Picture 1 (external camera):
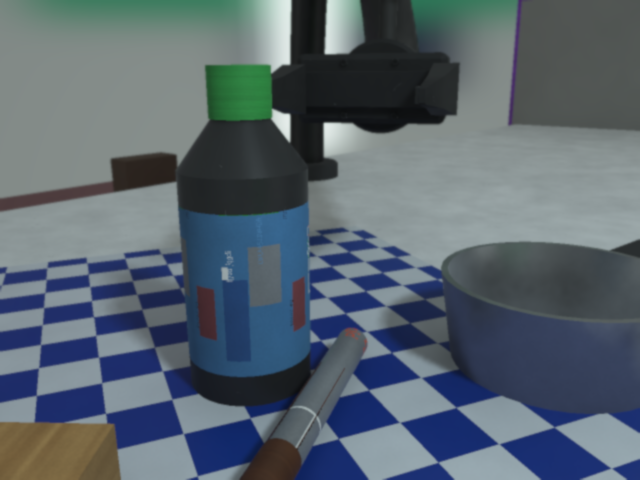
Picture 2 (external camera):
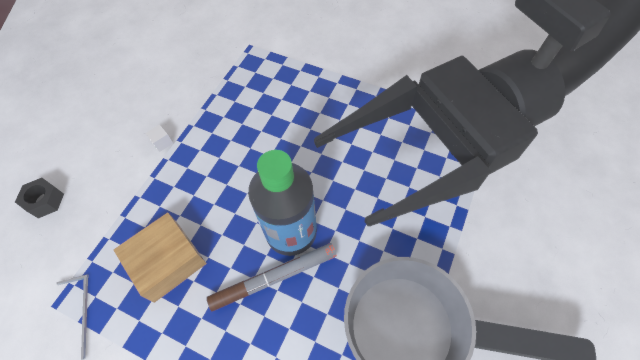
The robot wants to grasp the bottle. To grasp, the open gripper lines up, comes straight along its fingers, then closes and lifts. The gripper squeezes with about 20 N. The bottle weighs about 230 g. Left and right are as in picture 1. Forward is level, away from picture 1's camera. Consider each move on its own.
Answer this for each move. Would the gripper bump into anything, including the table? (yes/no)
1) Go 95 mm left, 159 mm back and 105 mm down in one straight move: yes
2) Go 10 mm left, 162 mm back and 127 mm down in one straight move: yes
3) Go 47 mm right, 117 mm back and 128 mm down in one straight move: yes
